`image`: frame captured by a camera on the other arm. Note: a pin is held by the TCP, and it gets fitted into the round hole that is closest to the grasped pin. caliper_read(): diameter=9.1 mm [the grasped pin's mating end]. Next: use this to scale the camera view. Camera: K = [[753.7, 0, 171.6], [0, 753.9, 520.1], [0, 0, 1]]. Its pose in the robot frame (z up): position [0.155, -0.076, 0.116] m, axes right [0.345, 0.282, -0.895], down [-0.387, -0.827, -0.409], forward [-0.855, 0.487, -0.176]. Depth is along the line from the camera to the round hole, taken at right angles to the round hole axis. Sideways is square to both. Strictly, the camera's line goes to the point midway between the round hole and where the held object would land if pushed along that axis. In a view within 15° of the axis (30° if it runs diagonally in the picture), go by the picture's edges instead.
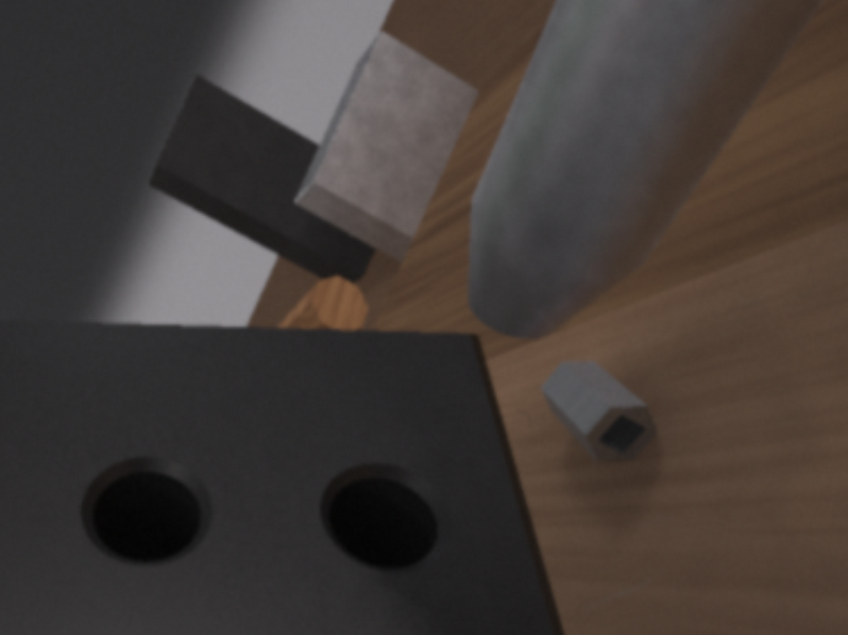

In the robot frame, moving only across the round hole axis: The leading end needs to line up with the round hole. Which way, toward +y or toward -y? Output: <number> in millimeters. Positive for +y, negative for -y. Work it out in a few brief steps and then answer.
Move to the right ≈ -1.6 mm, along [0.36, -0.23, -0.91]
Move further from the camera ≈ 1.0 mm, along [0.04, 0.97, -0.23]
y: -1.6 × -0.23 + 1.0 × 0.97 = 1.3 mm
Final answer: 1.3
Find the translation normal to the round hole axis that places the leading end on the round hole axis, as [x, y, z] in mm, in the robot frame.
[-0.5, 1.3, 1.2]
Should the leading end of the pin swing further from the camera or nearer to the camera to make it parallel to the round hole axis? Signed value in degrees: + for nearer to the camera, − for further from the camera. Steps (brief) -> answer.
Leading end at [513, 307]
10 mm back along its center line: [607, 135]
If it were straight, that would be at [600, 138]
The difference has a component of 5.4 px further from the camera
At about 11.33 px/mm, that's 5.4 / 11.33 = 0.5 mm
Its back end leans asin(0.5 / 10) = 3° that way, so its leading end points nearer to the camera
Final answer: -3
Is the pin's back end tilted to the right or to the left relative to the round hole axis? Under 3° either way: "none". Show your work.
Leading end at [513, 307]
10 mm back along its center line: [607, 135]
If it were straight, that would be at [600, 138]
The difference has a component of 5.6 px to the right
At about 22.83 px/mm, that's 5.6 / 22.83 = 0.2 mm
Its back end leans asin(0.2 / 10) = 1° that way, so its leading end points to the left
Final answer: none
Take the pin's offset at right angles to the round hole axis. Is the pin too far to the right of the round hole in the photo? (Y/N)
Y
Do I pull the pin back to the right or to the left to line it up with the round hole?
left
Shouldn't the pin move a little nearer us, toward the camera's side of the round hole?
No
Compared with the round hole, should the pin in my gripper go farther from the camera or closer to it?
It should go farther from the camera.
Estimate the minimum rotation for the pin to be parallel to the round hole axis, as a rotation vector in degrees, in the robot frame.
[1, -2, -2]
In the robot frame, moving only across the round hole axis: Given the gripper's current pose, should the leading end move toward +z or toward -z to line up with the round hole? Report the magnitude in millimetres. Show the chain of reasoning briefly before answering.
Move to the right ≈ -1.6 mm, along [0.36, -0.23, -0.91]
Move further from the camera ≈ 1.0 mm, along [0.04, 0.97, -0.23]
z: -1.6 × -0.91 + 1.0 × -0.23 = 1.2 mm
Final answer: +z, 1.2 mm
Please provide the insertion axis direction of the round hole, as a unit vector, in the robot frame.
[-0.93, -0.05, -0.35]
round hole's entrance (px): [385, 515]
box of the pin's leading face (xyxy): [467, 278, 559, 339]
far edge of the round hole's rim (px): [404, 477]
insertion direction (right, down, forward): [-0.02, 0.55, 0.84]
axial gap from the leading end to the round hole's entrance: 24.0 mm
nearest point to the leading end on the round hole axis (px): [491, 288]
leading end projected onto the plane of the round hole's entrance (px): [399, 531]
